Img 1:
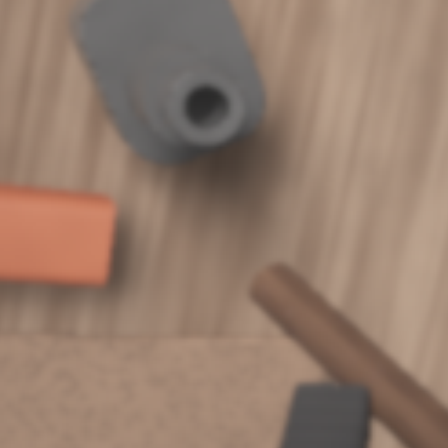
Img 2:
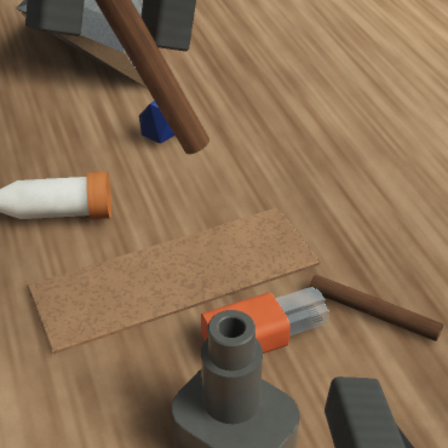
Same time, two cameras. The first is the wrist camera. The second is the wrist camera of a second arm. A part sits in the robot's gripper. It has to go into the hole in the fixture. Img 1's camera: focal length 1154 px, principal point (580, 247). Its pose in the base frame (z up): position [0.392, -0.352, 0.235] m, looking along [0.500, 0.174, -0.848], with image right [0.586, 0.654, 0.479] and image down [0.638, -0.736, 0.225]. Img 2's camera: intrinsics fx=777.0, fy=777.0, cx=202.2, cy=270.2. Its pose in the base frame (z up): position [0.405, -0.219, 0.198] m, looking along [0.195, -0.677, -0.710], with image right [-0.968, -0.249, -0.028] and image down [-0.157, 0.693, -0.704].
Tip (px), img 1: (271, 284)
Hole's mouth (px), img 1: (207, 108)
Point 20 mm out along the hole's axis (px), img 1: (236, 125)
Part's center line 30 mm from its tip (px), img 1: (417, 419)
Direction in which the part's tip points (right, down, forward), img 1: [-0.69, -0.49, 0.54]
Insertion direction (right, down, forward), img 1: [-0.48, -0.23, 0.85]
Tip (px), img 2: (197, 145)
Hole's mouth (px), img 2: (231, 326)
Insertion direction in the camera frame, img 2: [0.03, 0.70, 0.71]
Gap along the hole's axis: 44.5 mm
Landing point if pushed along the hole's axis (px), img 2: (202, 283)
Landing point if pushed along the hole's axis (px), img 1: (200, 213)
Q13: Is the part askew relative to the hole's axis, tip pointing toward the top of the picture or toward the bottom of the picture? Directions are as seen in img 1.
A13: Up
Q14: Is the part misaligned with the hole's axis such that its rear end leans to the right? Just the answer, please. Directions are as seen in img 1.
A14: Yes
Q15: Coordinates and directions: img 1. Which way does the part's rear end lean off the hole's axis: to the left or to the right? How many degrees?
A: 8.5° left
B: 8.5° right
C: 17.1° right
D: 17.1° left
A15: C
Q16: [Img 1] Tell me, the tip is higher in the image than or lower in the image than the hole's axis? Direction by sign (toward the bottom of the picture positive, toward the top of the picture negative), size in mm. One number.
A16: 16.6
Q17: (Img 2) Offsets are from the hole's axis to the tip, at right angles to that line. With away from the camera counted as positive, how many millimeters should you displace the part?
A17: -15.2 mm
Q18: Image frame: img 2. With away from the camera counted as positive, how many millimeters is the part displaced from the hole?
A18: 15.2 mm
